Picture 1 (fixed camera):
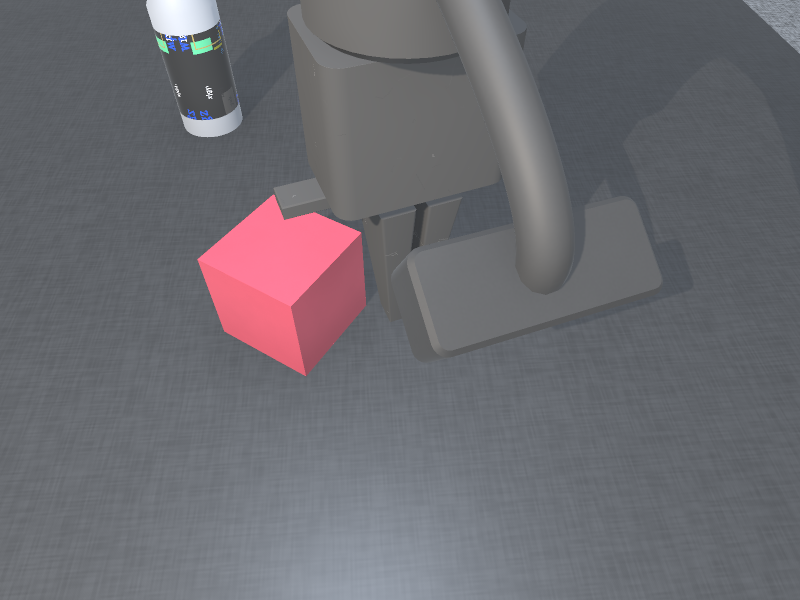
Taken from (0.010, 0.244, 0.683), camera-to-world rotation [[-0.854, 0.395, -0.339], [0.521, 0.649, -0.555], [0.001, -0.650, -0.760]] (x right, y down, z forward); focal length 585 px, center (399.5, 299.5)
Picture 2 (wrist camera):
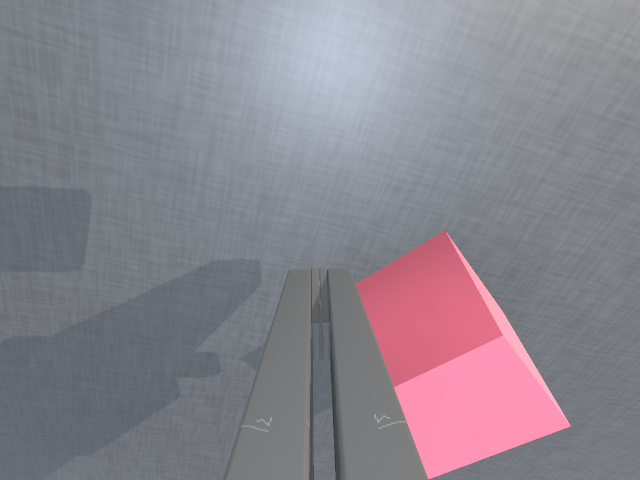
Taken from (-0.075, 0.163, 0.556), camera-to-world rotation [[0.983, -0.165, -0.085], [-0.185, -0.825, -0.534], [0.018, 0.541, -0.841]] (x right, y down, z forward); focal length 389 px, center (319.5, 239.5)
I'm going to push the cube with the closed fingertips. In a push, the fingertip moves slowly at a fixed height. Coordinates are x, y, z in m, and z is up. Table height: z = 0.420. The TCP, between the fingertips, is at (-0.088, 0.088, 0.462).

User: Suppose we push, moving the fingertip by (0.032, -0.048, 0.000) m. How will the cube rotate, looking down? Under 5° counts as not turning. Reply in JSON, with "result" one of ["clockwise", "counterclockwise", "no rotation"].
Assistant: {"result": "no rotation"}

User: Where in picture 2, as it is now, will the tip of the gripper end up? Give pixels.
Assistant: (430, 369)

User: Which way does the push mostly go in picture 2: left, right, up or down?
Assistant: right

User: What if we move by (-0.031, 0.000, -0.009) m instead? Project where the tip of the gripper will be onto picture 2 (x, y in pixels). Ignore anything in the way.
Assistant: (227, 281)

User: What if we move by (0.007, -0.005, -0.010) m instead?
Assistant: (341, 274)
